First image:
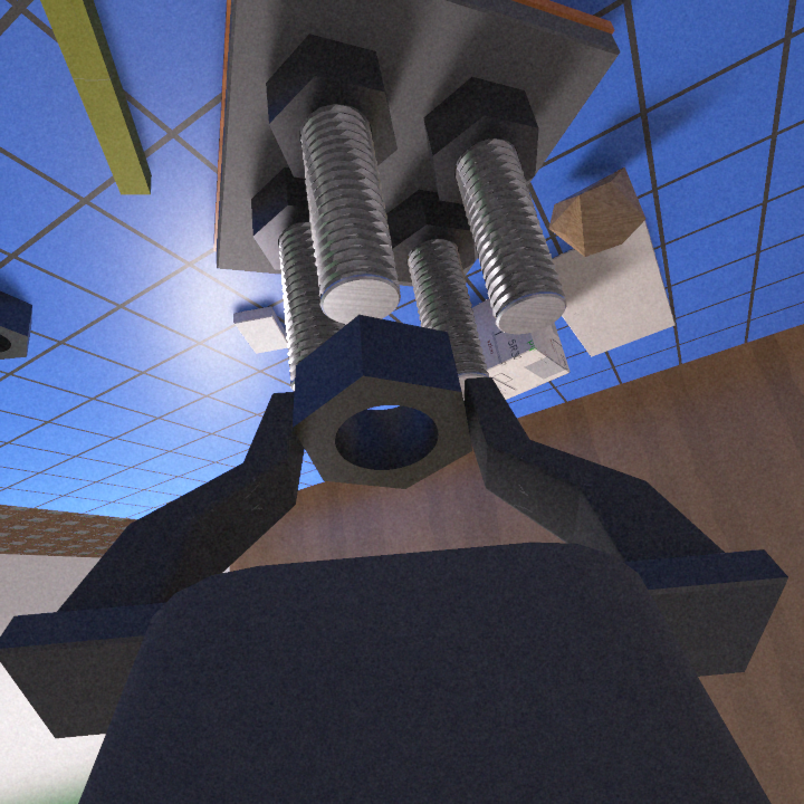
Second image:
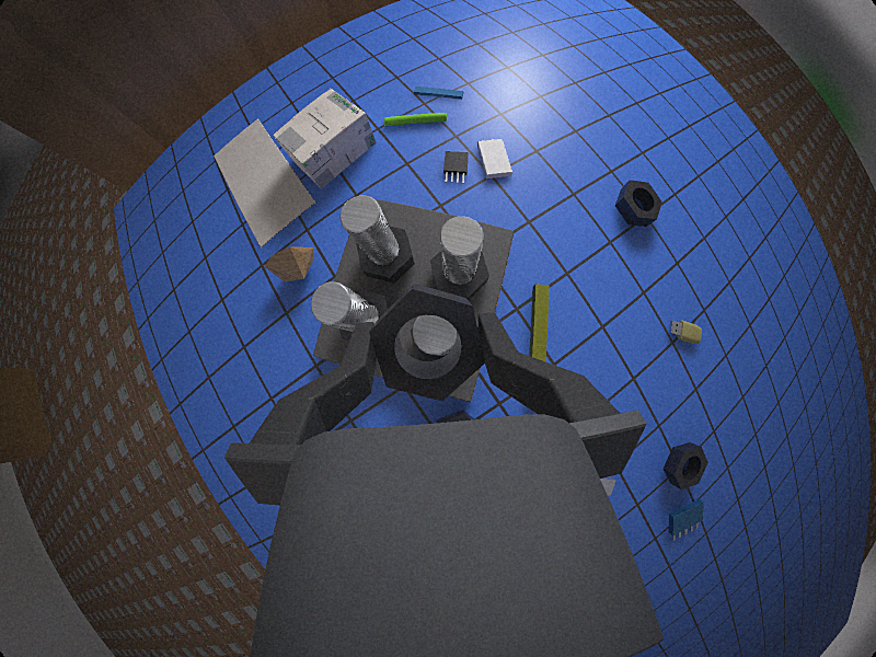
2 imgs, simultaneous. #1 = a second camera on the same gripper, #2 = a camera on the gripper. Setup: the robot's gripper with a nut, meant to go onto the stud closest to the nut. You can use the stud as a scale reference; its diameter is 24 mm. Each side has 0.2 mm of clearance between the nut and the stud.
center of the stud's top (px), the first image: (361, 303)
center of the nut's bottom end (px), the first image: (381, 378)
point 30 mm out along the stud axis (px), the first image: (375, 397)
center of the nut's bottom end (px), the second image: (427, 334)
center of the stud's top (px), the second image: (435, 331)
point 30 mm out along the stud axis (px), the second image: (431, 326)
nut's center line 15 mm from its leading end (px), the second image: (427, 343)
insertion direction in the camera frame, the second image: [0.04, 0.08, 1.00]
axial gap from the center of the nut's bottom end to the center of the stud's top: 26.1 mm
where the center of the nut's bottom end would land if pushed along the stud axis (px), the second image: (431, 337)
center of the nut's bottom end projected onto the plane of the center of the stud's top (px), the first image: (368, 296)
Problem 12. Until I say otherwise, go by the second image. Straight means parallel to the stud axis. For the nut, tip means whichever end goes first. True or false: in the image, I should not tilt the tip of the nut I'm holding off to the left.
True
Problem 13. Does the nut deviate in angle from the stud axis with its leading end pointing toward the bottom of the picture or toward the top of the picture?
up
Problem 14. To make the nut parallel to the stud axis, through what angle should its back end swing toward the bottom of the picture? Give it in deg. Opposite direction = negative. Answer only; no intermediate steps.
-18.0
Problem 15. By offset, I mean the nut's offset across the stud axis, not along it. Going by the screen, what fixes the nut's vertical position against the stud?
Bring it higher
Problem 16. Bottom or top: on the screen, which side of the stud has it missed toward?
bottom
